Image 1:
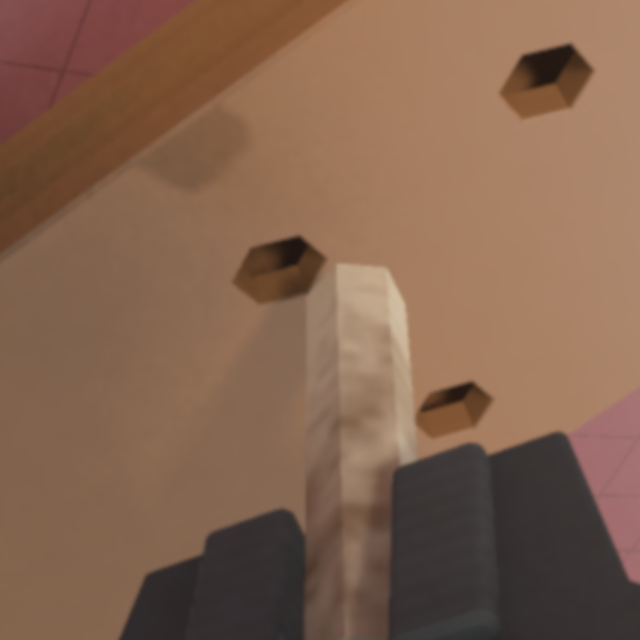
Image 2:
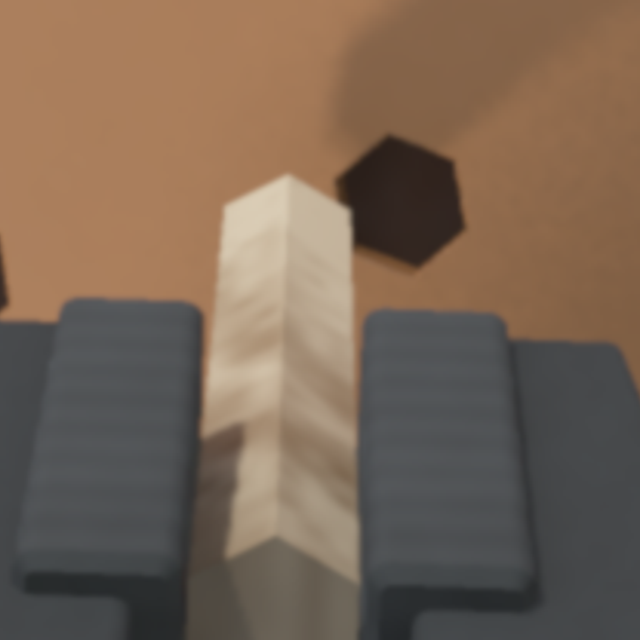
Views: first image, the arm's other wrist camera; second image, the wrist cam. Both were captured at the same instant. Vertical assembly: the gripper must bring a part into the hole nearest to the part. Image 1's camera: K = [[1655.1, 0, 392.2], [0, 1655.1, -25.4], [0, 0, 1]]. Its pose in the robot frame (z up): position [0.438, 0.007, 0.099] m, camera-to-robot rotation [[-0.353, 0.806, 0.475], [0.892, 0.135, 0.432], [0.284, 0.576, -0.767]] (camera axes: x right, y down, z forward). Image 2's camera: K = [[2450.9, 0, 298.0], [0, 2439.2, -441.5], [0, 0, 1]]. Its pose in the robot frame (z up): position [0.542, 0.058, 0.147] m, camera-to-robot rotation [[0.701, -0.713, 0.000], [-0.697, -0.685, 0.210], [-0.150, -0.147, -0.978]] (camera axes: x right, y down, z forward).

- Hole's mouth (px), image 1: (279, 271)
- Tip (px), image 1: (355, 301)
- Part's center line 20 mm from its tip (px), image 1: (363, 492)
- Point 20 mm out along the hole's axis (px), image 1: (346, 479)
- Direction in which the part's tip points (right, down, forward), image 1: [-0.04, -0.42, 0.91]
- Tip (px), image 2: (286, 242)
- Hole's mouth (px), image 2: (400, 205)
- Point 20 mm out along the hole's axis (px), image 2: (352, 254)
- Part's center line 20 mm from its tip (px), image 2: (279, 433)
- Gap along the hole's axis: 7.3 mm
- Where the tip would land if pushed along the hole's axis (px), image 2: (307, 225)
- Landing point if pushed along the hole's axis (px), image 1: (330, 232)
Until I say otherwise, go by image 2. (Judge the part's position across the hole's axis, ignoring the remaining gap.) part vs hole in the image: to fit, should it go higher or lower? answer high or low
high
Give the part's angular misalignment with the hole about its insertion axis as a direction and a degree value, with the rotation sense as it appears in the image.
clockwise 13.2 deg
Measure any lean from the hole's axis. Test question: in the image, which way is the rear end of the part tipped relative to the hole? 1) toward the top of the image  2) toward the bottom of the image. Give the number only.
2
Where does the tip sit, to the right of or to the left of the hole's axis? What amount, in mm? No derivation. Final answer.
5.1 mm left
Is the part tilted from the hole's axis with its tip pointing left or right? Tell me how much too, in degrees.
7.7° left
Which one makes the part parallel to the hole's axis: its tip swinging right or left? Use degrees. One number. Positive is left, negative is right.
-7.7
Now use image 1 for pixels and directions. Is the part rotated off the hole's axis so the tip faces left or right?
Right
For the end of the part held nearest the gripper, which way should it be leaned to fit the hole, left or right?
right
